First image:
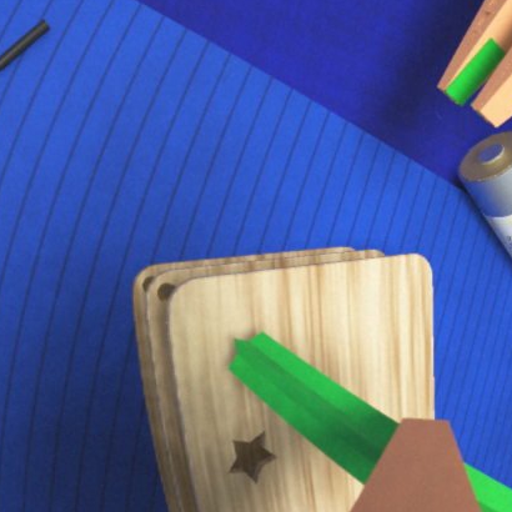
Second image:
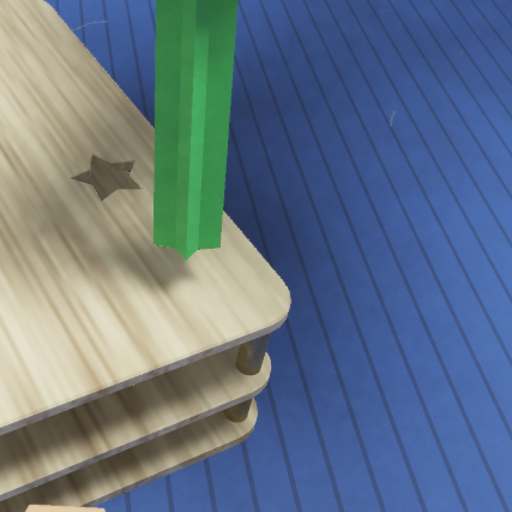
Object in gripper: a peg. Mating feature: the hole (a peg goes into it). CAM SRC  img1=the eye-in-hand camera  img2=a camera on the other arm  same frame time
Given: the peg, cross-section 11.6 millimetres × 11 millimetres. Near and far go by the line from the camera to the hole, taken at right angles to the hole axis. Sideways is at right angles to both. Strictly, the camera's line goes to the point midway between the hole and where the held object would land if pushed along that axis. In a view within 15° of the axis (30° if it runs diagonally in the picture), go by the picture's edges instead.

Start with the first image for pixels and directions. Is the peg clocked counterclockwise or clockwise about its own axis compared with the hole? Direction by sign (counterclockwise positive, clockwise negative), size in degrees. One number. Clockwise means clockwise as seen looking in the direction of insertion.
4
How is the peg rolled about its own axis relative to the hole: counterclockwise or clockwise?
Counterclockwise
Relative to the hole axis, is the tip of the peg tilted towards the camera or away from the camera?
Towards
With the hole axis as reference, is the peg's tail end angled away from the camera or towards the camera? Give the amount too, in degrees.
6° away
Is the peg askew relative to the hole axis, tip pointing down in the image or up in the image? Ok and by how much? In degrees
6° up
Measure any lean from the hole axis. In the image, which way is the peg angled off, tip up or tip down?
Tip up
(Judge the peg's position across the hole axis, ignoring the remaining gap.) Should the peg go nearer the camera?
No
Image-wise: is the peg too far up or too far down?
Too far up
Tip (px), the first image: (249, 354)
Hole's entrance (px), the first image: (252, 457)
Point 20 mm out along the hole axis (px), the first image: (292, 489)
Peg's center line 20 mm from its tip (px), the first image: (295, 391)
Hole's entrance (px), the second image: (108, 175)
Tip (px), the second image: (186, 241)
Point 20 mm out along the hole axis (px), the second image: (113, 92)
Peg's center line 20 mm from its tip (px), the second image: (191, 140)
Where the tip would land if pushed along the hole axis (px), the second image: (182, 271)
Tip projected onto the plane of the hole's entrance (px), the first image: (235, 347)
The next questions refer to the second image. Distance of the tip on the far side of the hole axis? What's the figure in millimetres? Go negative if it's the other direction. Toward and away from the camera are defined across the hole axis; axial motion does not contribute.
-24.6
